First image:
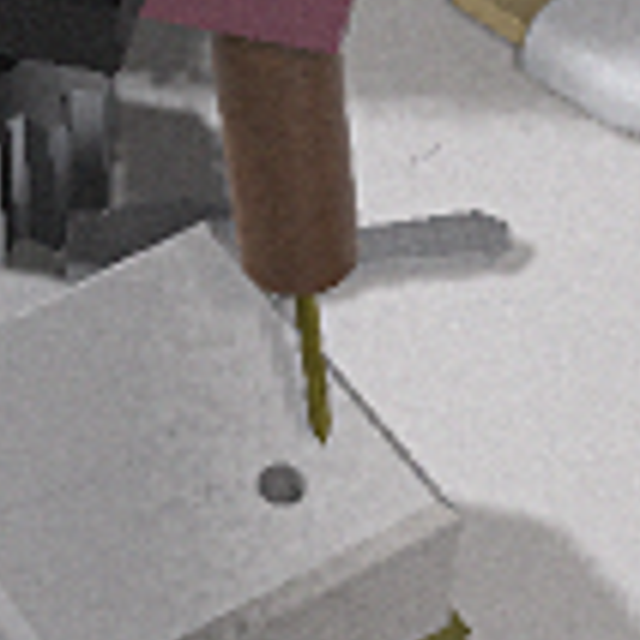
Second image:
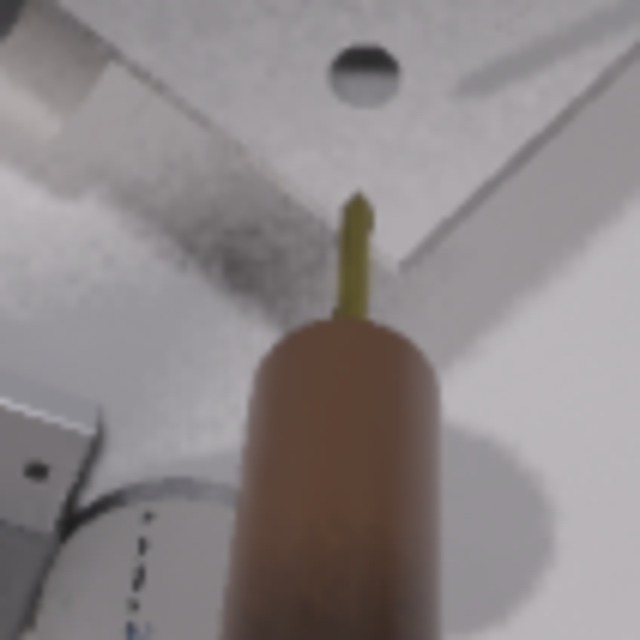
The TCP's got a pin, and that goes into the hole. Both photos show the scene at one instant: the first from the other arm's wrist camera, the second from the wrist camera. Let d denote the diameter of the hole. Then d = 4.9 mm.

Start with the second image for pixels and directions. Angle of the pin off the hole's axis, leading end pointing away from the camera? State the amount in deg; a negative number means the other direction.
+6.9
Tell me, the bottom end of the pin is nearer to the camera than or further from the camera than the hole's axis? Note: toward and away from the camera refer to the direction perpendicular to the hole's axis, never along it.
further
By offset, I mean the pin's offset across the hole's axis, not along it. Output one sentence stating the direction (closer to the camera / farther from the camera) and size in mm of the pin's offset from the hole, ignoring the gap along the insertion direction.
The pin is 3.7 mm farther from the camera.
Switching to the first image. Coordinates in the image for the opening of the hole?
[281, 484]
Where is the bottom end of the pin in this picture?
[323, 444]
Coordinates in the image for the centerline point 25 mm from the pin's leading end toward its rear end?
[302, 267]
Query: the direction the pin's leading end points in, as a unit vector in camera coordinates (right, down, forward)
[0.09, 0.63, 0.77]
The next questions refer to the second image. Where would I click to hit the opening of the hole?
[365, 76]
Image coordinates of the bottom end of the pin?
[358, 191]
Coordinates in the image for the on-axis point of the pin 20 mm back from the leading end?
[349, 340]
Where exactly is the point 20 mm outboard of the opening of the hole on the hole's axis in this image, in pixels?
[356, 244]
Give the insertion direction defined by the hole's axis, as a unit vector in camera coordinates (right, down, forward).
[0.02, -0.45, 0.89]
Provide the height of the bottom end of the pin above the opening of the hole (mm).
8.2 mm
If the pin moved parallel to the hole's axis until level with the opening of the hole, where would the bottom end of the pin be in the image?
[361, 125]
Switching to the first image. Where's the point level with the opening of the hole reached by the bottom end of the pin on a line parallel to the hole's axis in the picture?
[319, 495]
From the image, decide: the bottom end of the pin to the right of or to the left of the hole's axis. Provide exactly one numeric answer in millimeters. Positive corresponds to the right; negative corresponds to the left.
+3.6
